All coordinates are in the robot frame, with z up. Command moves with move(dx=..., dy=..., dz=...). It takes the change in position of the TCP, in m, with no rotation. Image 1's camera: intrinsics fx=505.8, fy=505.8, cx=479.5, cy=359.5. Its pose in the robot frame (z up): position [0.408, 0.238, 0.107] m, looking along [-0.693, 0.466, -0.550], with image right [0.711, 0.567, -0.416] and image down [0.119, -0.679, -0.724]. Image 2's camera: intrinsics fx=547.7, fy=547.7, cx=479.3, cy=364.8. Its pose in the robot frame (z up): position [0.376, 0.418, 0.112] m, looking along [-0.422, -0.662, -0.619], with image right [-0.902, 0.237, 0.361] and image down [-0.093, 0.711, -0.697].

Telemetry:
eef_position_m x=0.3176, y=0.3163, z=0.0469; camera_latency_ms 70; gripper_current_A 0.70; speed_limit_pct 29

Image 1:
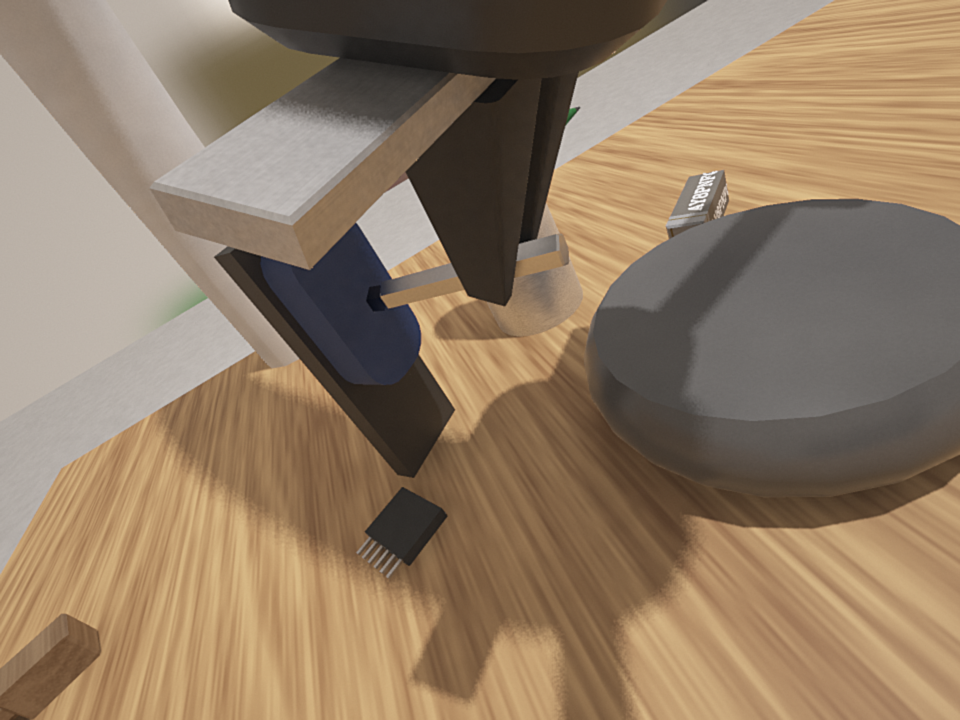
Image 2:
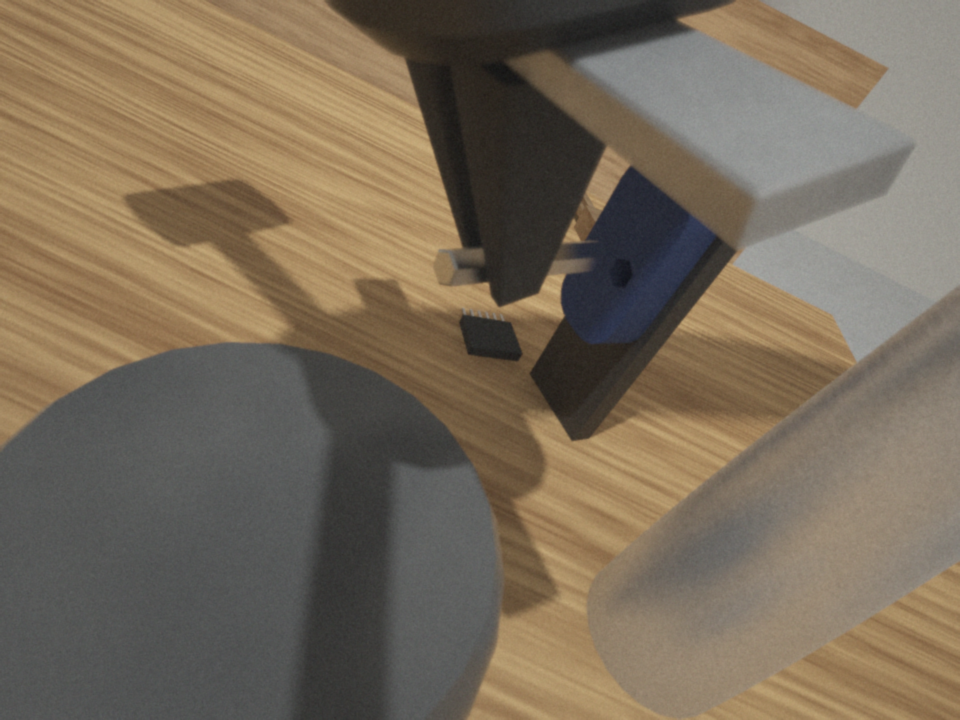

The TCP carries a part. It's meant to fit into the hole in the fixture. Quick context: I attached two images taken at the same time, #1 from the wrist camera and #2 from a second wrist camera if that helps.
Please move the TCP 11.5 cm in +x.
move(dx=0.1150, dy=0.0000, dz=0.0000)
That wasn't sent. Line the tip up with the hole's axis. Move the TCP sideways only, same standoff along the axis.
move(dx=-0.0006, dy=0.0032, dz=-0.0032)
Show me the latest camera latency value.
70 ms
